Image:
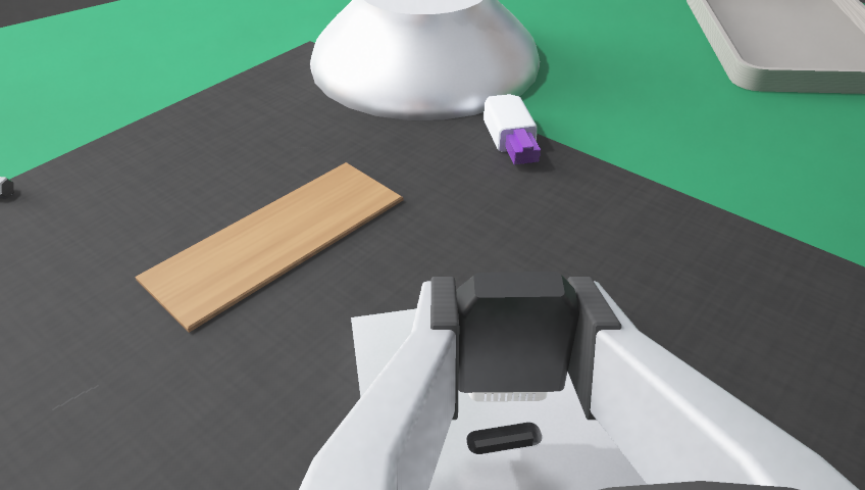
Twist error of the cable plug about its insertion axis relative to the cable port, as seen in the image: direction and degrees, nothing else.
clockwise 10.2°
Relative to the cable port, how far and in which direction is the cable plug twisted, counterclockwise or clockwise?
It's twisted 10.2° clockwise.
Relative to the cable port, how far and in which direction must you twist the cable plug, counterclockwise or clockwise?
Twist it 10.2° counterclockwise.
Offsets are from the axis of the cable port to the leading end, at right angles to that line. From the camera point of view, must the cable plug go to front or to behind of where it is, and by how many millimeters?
To front, 1.9 mm
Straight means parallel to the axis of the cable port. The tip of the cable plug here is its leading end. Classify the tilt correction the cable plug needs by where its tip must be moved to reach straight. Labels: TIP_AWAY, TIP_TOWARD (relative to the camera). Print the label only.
TIP_TOWARD
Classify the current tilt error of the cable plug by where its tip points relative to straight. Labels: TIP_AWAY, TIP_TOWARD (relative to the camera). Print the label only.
TIP_AWAY
